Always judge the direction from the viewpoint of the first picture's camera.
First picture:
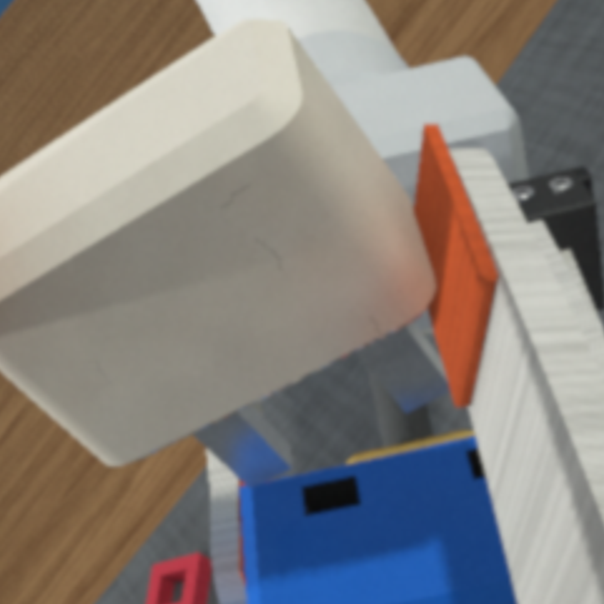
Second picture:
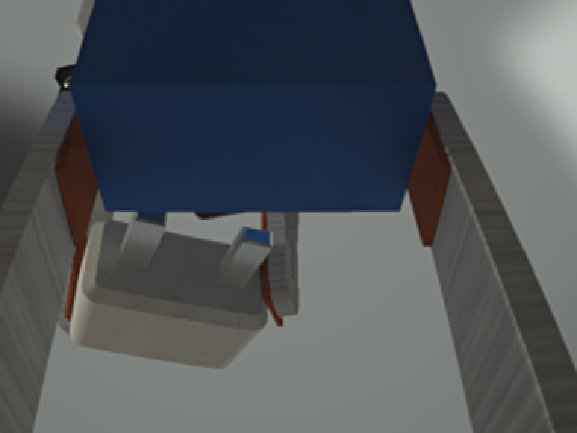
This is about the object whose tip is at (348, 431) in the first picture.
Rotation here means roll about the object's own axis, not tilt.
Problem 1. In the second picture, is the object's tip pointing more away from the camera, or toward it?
toward
